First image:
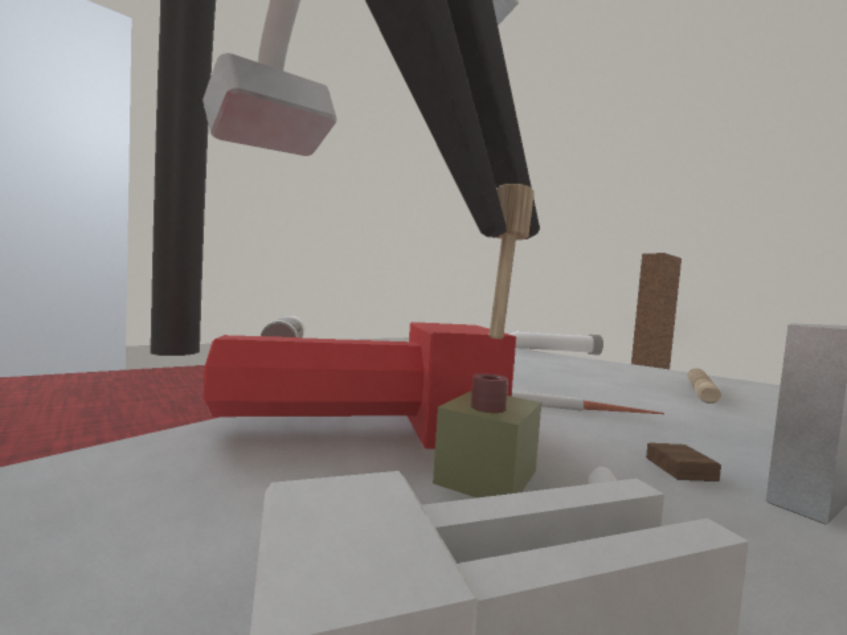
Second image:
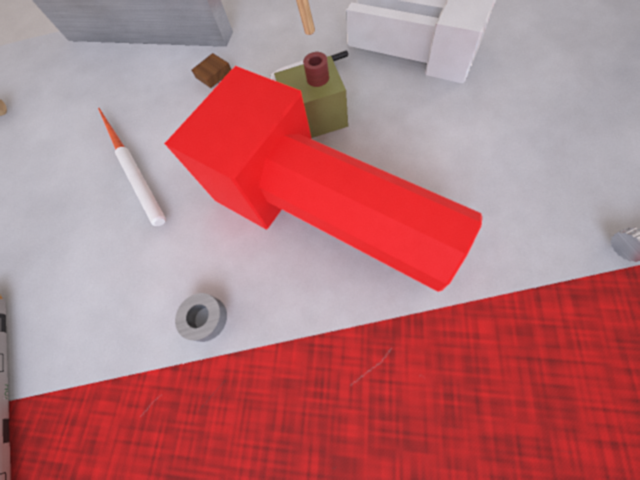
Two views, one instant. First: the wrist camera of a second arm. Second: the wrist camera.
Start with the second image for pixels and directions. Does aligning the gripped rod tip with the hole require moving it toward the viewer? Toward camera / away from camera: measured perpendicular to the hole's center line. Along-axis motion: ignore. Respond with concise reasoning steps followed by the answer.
The second image: bottom at (310, 32), hole at (315, 60)
The first image: bottom at (495, 338), hole at (490, 377)
Let g be the gap along the axis, d the offset away from the second image's camera, and s the offset to the right in the second image
s ≈ -0.2 mm
In the second image it looks 11.7 mm out along the axis: 0.79 g + 0.61 d = 11.7
In the first image it looks 0.8 mm across the axis (right is positive): 0.88 d - 0.47 s = 0.8
Solving: g = 14.2 mm, d = 0.8 mm
Answer: yes

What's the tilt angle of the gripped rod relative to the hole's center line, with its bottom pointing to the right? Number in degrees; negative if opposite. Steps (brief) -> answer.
Bottom at (310, 32)
10 mm back along its center line: (304, 11)
If it were straight, that would be at (306, 10)
The difference has a component of 2.1 px to the left
At about 2.26 px/mm, that's 2.1 / 2.26 = 0.9 mm
Its rear end leans asin(0.9 / 10) = 5° that way, so its bottom points to the right
Answer: 5

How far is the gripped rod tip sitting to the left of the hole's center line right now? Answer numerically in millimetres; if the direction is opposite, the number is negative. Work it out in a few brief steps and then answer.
Bottom at (310, 32), hole at (315, 60)
Gap along the axis ≈ 14.1 mm
Pushed straight in, it lands at (314, 59)
Its miss has a component of 0.4 px to the left
Scale that way ≈ 1.95 px/mm
Offset = 0.4 / 1.95 = 0.2 mm
Answer: 0.2
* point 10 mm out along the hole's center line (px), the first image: (492, 349)
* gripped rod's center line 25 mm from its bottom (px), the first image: (504, 268)
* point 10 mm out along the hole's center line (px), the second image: (312, 41)
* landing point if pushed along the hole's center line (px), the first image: (492, 377)
